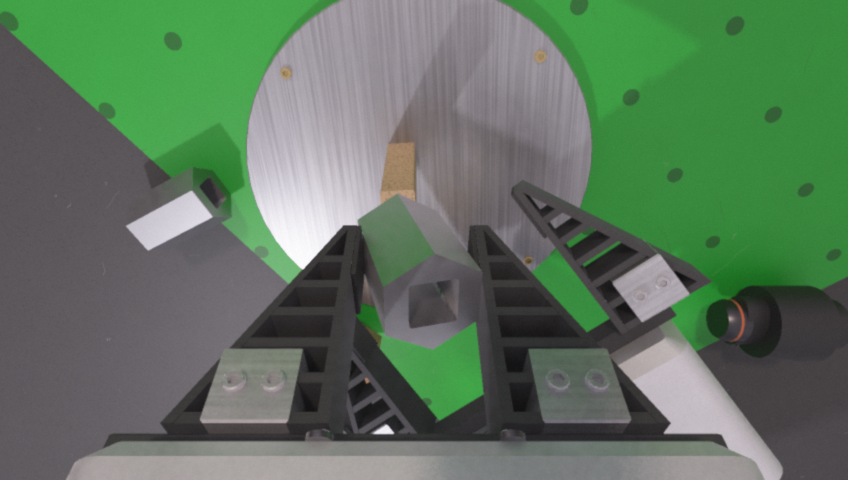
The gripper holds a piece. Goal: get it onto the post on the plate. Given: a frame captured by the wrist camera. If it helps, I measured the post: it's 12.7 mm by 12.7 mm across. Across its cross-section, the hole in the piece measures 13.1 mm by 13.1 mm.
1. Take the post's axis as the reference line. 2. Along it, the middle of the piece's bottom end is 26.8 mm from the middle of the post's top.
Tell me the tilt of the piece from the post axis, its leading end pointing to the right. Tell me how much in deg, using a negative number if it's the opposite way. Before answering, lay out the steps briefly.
Leading end at [398, 235]
30 mm back along its center line: [423, 285]
If it were straight, that would be at [394, 289]
The difference has a component of 29.1 px to the right
At about 3.75 px/mm, that's 29.1 / 3.75 = 7.8 mm
Its tail end leans asin(7.8 / 30) = 15° that way, so its leading end points to the left
Final answer: -15
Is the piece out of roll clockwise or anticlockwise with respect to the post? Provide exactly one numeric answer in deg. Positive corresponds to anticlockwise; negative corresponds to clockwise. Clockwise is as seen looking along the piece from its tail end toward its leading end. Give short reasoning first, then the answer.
Across its leading end, its midline runs from [358, 240] to [436, 230]
Matched to the post, that would run from [358, 242] to [435, 228]
So it's rolled about 4° clockwise
Final answer: -4
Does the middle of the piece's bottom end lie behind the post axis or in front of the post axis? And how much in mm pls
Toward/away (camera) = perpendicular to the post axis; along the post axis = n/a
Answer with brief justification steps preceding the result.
Leading end at [398, 235], post at [398, 206]
Gap along the axis ≈ 26.8 mm
Pushed straight on, it lands at [400, 200]
Its miss has a component of 5.8 px toward the viewer
Scale that way ≈ 2.46 px/mm
Offset = 5.8 / 2.46 = 2.4 mm
Final answer: 2.4 mm in front
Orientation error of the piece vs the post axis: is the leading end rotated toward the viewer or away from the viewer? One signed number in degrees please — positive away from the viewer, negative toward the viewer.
+2
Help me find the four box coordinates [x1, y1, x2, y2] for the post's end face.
[379, 189, 416, 222]
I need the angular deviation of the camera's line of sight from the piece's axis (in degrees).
30
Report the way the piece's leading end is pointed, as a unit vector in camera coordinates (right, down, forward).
[-0.26, -0.45, 0.85]
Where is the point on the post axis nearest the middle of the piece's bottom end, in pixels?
[395, 241]
